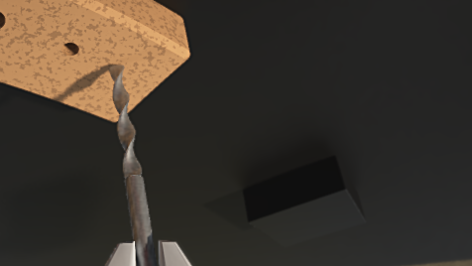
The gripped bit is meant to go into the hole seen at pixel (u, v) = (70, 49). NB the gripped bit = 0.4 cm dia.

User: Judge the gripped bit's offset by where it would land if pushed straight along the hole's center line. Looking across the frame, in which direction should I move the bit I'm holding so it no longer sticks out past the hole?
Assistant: To the left.

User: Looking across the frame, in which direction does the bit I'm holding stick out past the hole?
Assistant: To the right.

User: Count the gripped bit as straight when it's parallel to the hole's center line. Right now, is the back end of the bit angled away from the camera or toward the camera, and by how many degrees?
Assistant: Away from the camera, 6 degrees

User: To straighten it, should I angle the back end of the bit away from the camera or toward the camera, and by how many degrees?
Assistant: Toward the camera, 6 degrees

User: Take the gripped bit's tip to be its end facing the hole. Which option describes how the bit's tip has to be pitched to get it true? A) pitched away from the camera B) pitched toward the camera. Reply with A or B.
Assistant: A

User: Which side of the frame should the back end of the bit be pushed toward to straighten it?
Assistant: Left

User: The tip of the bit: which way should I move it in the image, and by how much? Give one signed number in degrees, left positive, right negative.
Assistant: -6°

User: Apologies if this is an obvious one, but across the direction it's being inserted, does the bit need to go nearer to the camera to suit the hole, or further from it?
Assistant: nearer

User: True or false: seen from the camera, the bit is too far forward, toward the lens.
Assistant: False
